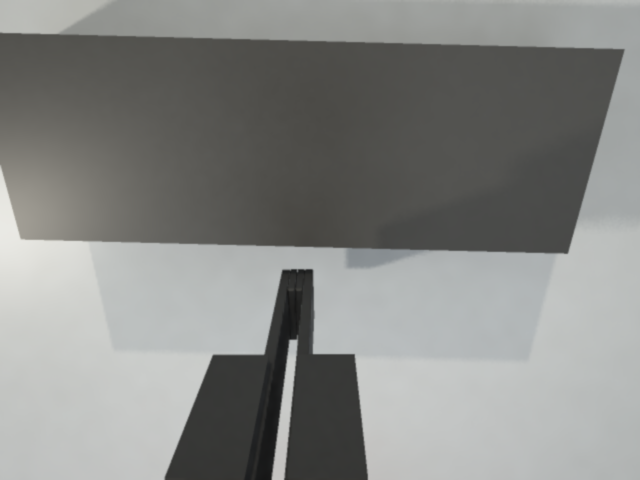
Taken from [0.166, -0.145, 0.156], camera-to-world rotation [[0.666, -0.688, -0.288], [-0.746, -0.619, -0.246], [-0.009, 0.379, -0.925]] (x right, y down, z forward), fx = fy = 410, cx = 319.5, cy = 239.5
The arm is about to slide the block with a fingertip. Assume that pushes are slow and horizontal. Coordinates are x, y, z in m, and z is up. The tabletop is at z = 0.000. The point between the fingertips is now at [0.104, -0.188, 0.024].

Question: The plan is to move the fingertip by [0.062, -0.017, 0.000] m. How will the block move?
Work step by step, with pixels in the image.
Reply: The push goes from [298, 292] to [459, 202].
In the image, it goes mostly right.
The center of mass is at [297, 143]. Projected to the push's height, it's at [296, 147].
The push's line passes below the center of mass.
Pushing right, below the center of mass, turns it counterclockwise.
Answer: It slides, and turns counterclockwise by about 10° (seen from above).

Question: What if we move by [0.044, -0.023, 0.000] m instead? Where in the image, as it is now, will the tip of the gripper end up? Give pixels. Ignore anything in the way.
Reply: [429, 248]

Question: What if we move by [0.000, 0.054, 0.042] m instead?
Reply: [117, 246]
